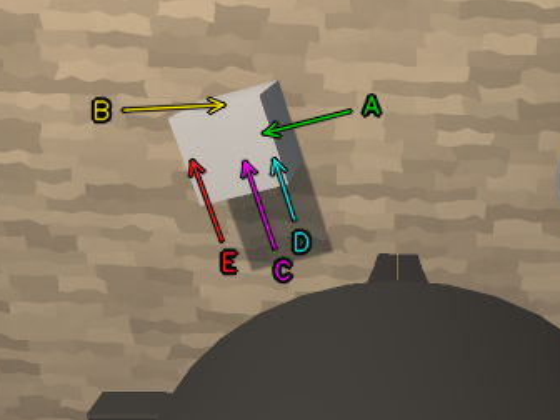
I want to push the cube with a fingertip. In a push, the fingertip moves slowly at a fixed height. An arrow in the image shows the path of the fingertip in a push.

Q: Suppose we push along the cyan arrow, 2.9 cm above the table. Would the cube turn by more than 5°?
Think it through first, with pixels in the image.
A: The push goes from (294, 219) to (274, 159).
In the image, it goes mostly up.
The center of mass is at (241, 139).
The push's line passes right of the center of mass.
Pushing up, right of the center of mass, turns it counterclockwise.
Answer: Yes.
